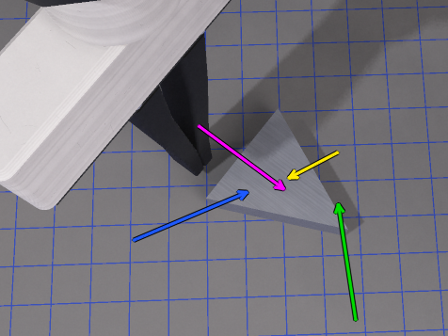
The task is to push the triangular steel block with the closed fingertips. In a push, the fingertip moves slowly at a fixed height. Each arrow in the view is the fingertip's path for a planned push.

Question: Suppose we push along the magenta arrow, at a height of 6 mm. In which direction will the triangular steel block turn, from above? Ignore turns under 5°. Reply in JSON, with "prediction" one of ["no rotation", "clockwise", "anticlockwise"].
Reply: {"prediction": "no rotation"}
